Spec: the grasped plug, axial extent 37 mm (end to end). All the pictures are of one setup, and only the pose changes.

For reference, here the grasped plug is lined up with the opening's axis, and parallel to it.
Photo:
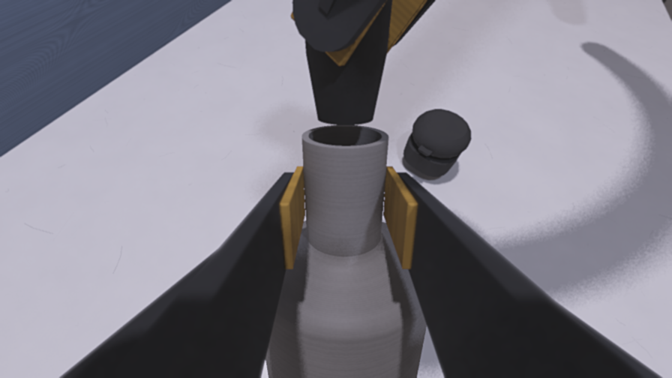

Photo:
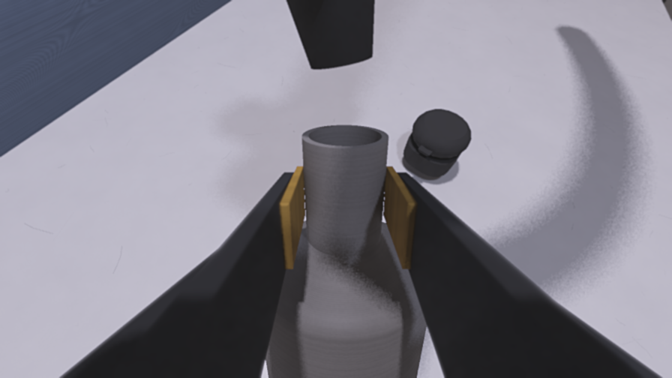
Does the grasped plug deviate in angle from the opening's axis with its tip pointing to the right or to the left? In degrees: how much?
Right, 10°
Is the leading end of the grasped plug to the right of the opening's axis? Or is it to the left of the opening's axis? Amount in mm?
Left, 1.3 mm
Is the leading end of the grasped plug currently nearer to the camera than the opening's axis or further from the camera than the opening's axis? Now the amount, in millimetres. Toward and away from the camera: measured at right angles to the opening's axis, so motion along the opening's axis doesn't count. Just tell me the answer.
Nearer, 4.2 mm
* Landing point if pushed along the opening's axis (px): [340, 138]
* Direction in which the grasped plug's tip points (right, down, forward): [0.18, 0.85, 0.50]

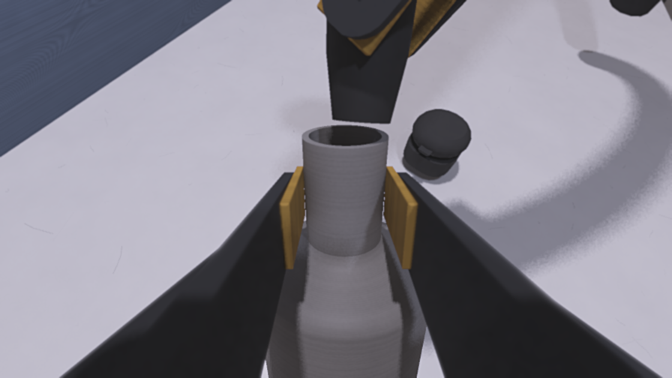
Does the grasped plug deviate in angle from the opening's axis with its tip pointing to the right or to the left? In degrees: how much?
Left, 3°
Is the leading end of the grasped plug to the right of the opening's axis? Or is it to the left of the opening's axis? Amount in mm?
Right, 4.9 mm
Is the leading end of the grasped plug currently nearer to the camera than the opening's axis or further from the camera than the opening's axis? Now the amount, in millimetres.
Nearer, 4.6 mm
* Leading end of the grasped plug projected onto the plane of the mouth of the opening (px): [360, 139]
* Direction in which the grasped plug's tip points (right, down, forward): [-0.06, 0.96, 0.27]

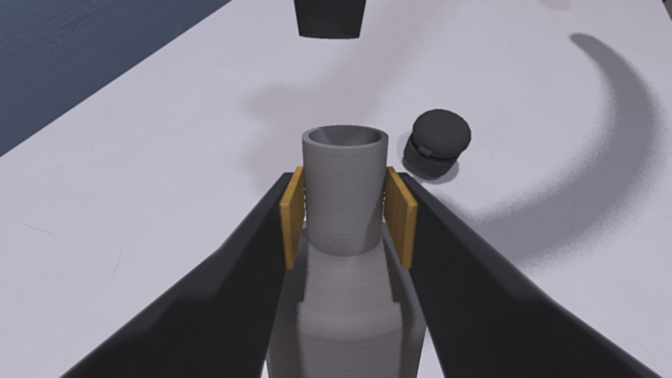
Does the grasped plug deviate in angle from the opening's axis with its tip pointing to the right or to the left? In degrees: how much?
Left, 2°
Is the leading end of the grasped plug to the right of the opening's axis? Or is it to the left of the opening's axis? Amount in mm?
Left, 4.9 mm
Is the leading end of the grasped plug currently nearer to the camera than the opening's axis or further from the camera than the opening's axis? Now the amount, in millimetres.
Further, 2.5 mm
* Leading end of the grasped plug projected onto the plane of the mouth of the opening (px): [330, 133]
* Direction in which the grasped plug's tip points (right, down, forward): [-0.03, 0.92, 0.39]

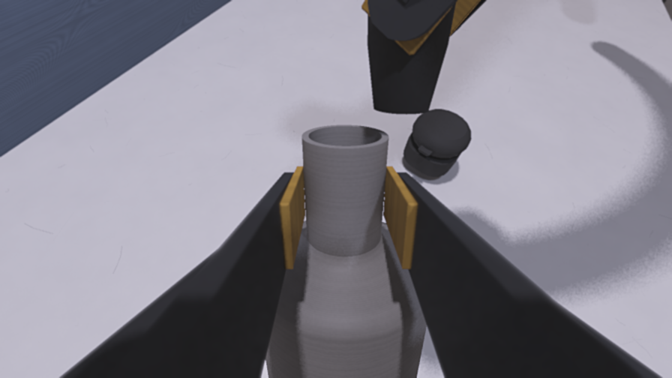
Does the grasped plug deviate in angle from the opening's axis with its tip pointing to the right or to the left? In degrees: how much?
0°
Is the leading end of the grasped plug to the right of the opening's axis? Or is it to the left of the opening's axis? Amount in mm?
Right, 17.5 mm
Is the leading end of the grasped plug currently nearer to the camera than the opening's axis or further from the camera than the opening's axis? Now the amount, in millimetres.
Further, 5.6 mm
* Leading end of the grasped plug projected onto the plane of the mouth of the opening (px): [398, 132]
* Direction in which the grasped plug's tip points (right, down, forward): [0.00, 0.90, 0.43]
